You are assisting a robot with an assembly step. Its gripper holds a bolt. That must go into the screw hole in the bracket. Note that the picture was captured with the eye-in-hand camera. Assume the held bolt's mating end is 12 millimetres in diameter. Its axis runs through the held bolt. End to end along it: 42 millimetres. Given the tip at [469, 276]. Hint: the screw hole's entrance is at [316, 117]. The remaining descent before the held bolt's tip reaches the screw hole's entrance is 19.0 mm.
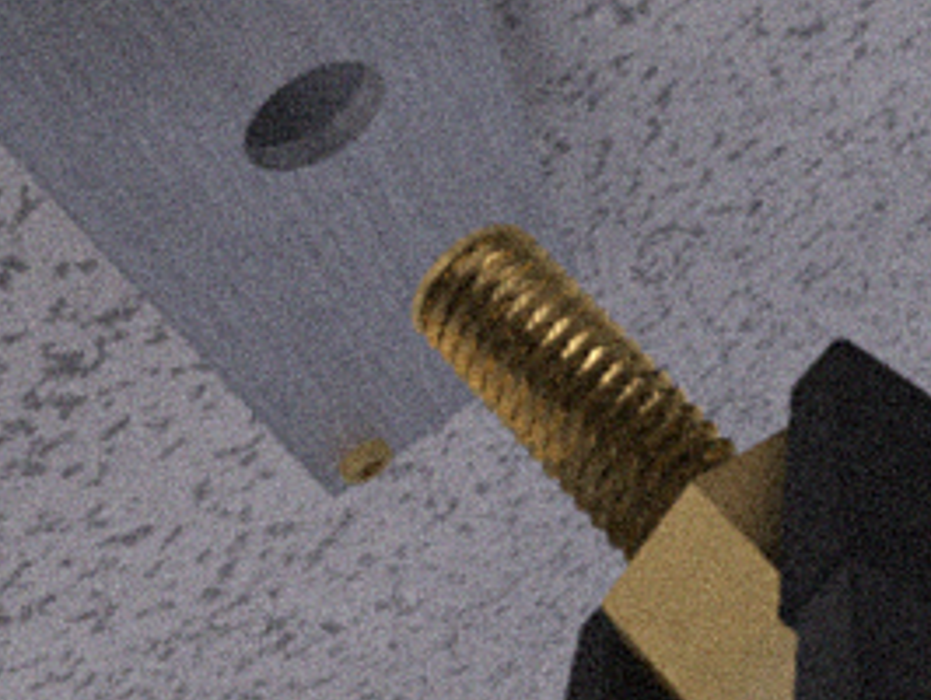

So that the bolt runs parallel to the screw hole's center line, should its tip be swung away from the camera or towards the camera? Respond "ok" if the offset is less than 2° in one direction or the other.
Towards
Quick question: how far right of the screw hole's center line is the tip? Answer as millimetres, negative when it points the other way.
3
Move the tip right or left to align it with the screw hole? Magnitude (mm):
Left, 3 mm
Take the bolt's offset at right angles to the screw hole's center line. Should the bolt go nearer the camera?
Yes
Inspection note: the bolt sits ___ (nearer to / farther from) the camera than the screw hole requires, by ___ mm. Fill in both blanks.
Farther from, 4 mm
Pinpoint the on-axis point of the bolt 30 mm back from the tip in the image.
[709, 531]
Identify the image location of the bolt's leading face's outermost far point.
[489, 304]
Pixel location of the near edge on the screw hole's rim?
[289, 80]
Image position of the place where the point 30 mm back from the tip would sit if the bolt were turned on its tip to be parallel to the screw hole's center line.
[679, 568]
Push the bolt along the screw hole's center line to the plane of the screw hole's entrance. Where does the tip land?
[355, 118]
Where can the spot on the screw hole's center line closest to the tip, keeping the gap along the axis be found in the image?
[430, 279]
